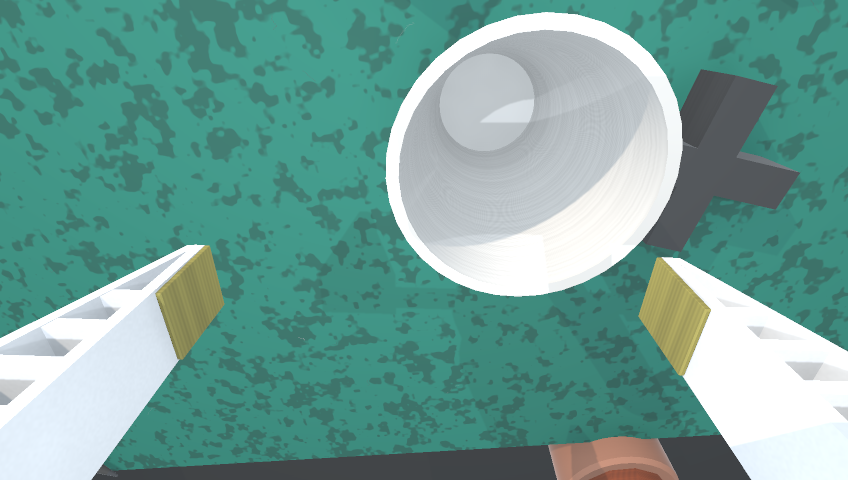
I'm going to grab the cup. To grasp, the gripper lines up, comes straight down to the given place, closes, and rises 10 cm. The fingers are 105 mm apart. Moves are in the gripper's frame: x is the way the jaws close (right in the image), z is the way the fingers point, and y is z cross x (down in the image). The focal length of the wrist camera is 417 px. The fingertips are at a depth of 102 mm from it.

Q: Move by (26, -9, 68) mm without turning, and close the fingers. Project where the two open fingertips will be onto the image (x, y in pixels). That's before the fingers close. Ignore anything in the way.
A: (364, 160) and (643, 167)

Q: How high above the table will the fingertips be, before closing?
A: 68 mm

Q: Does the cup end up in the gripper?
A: Yes
